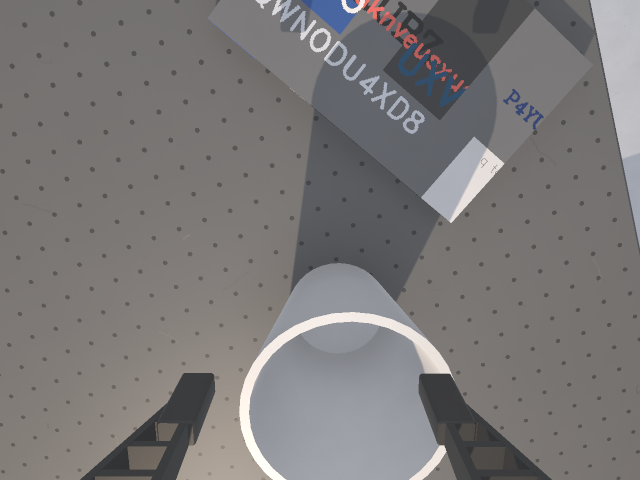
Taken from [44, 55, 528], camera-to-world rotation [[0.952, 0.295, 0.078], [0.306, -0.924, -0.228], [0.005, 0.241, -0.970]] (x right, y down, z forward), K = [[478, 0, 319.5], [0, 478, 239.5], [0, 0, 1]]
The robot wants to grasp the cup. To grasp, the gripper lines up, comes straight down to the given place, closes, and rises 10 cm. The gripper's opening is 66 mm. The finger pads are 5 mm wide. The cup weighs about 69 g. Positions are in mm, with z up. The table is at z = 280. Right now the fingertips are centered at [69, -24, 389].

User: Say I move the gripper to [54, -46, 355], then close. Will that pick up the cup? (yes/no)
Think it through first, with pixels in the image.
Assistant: Open fingertips: [182, 375] and [347, 375]
Their height above the table: 75 mm
Way in: clear.
The fingers overlap it by 22 mm from their tips.
Width at the pads: 5 mm
Once gripped, the pads press on it head-on.
Weight: about 69 g
Center of mass: [341, 348], 36 mm horizontally from the middle of where it's gripped
The pads can hold that.
Answer: yes
